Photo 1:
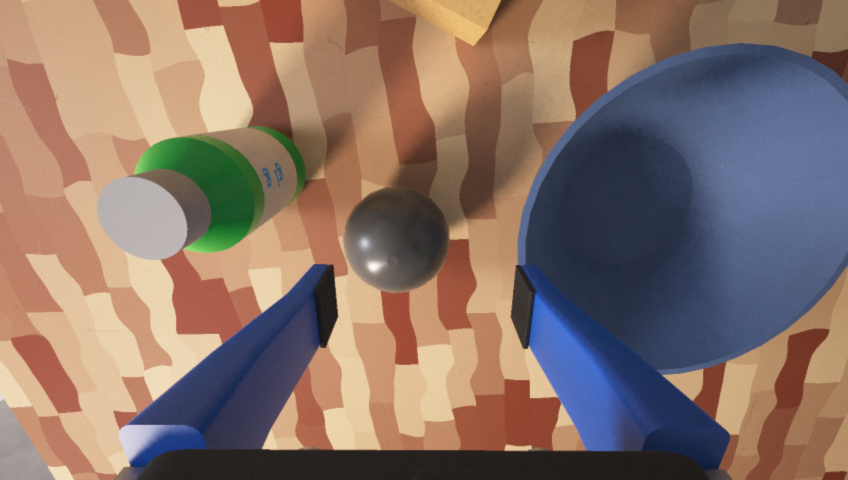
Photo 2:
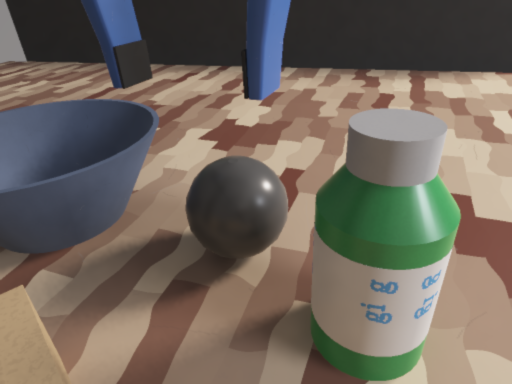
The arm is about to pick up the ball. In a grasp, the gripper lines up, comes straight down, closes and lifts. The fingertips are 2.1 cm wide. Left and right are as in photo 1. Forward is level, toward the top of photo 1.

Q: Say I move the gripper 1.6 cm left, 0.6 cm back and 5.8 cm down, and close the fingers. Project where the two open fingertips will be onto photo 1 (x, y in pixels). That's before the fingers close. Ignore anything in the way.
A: (332, 245) and (454, 245)

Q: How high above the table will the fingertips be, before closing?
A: 3.4 cm

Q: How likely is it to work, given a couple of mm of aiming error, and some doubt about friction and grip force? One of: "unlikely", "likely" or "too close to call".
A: likely
